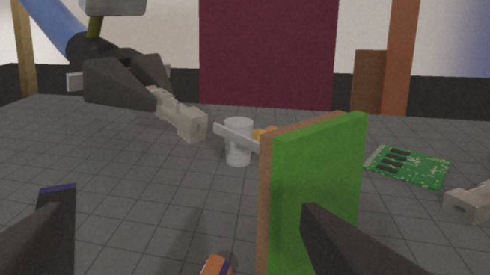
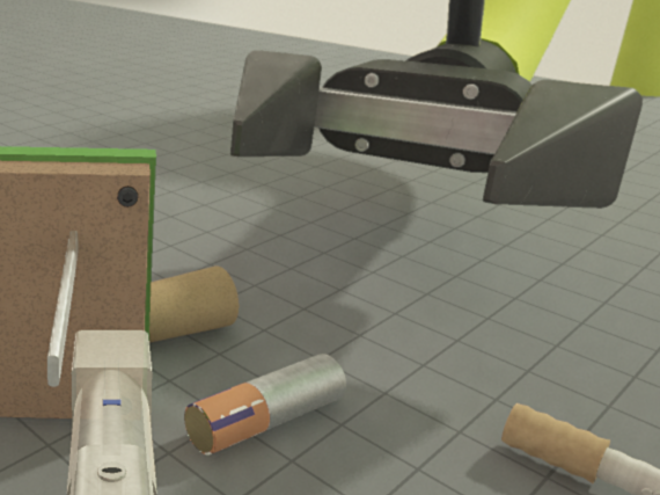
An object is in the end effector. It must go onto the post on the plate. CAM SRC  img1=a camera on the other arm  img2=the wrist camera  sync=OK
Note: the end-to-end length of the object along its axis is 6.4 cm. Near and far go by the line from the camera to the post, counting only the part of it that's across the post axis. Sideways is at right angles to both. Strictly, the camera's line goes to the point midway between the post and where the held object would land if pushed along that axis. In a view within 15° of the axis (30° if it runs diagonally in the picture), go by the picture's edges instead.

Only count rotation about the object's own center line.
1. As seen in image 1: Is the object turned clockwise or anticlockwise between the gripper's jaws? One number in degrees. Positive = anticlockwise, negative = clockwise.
0
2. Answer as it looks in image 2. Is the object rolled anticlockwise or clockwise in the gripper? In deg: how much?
0°
